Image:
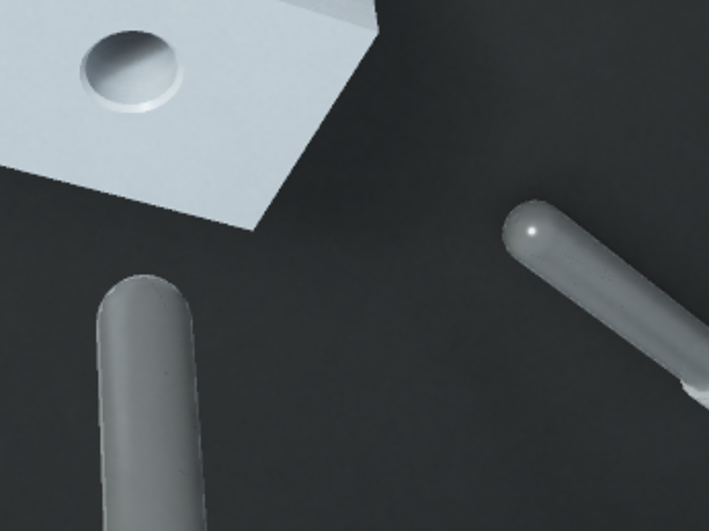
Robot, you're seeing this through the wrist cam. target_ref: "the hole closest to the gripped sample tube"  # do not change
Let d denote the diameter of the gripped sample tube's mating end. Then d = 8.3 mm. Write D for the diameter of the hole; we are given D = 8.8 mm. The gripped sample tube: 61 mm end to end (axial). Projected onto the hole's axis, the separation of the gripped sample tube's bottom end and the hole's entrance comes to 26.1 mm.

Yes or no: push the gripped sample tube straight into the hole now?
Yes. It's lined up and straight, so slide it straight in.
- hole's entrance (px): (131, 72)
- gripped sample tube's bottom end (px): (142, 287)
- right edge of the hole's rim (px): (178, 70)
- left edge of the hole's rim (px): (85, 75)
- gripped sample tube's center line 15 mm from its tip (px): (149, 427)
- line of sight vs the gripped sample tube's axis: 49 degrees
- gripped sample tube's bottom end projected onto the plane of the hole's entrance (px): (130, 73)
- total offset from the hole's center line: 0 mm
